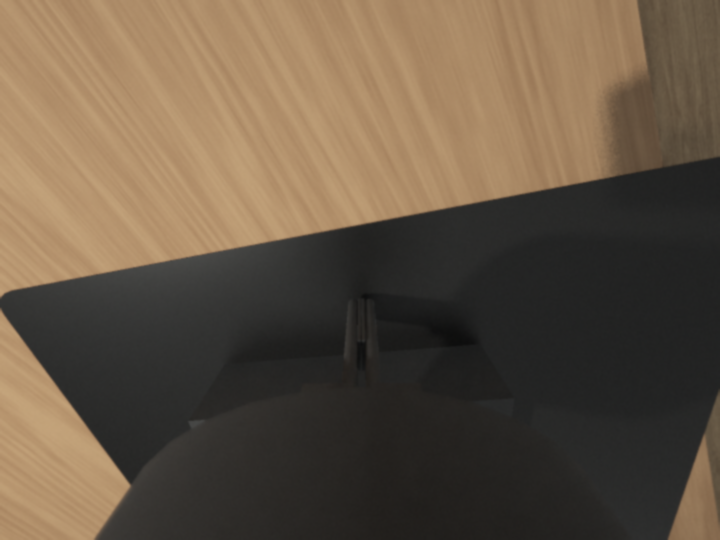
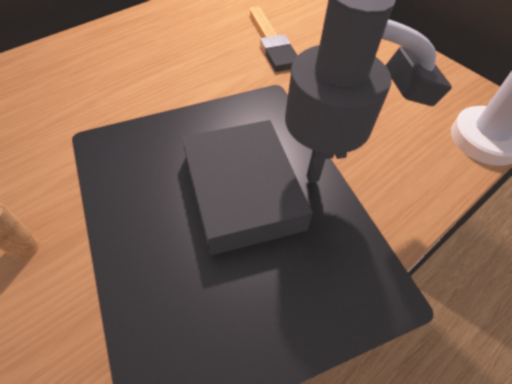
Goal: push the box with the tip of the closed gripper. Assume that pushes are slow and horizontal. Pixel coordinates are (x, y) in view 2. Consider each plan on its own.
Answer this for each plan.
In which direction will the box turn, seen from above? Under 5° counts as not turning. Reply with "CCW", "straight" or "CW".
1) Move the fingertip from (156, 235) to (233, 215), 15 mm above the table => CCW
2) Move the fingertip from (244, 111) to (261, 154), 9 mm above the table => CW
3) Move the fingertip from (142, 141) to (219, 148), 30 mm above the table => CW
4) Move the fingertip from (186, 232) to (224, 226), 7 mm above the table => CCW
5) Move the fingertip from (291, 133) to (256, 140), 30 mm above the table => CCW
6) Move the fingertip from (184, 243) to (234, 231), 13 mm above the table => CCW
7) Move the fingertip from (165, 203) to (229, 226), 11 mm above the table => CCW
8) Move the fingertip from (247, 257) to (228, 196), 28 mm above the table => CW
